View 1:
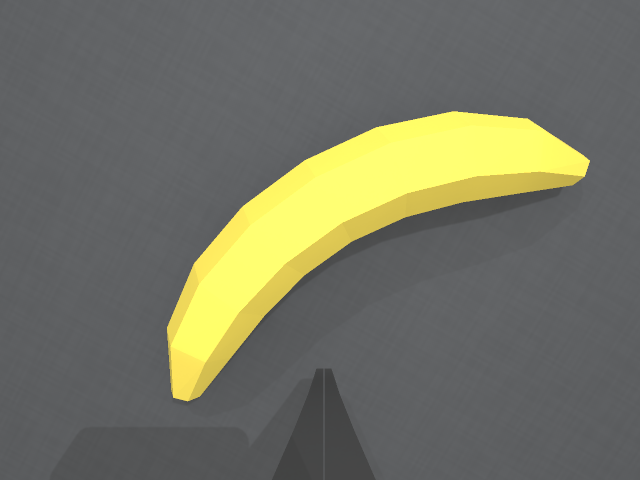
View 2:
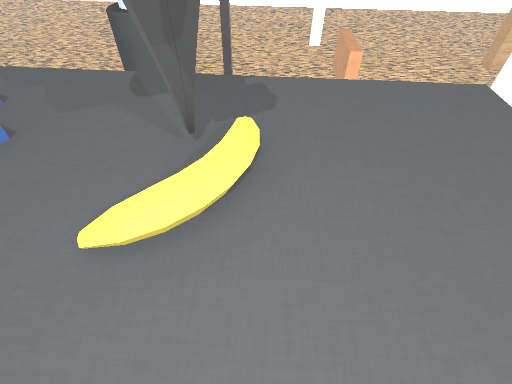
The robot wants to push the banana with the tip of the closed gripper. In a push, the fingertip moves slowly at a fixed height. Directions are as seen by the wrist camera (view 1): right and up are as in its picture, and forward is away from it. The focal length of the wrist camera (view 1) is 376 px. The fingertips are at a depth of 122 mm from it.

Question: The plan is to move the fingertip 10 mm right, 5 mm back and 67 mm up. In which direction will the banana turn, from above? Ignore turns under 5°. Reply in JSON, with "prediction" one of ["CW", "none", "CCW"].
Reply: {"prediction": "none"}

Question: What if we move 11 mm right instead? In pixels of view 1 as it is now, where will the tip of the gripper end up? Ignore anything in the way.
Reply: (359, 379)
